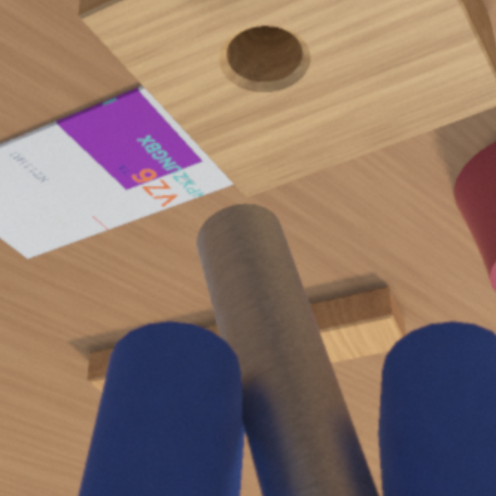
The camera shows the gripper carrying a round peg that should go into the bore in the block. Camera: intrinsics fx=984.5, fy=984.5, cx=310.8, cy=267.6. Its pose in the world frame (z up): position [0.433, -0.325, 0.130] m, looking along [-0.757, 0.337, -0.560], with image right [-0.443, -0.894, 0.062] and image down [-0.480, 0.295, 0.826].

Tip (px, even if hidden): (238, 233)
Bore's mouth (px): (264, 60)
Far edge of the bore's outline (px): (265, 87)
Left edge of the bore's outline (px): (226, 60)
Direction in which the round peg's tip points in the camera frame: [-0.25, -0.66, 0.71]
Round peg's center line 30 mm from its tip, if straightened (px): (243, 446)
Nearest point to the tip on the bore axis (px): (273, 235)
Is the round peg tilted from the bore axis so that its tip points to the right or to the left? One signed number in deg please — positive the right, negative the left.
-11
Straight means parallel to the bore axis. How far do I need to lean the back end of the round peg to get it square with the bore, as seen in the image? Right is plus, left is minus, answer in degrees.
-11°
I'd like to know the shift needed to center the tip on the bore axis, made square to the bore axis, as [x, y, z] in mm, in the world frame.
[-2.7, -3.8, 0.0]
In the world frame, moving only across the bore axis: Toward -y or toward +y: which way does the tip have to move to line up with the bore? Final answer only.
-y
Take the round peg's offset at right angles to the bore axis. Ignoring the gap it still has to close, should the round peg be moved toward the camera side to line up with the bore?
No
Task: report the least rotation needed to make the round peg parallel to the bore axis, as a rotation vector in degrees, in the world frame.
[-16, -6, 0]
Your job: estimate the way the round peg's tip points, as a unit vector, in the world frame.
[-0.11, 0.27, -0.96]
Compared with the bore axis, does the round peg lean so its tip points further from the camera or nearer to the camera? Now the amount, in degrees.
Further, 13 deg
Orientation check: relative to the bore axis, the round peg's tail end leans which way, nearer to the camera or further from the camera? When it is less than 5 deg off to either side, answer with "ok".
Nearer
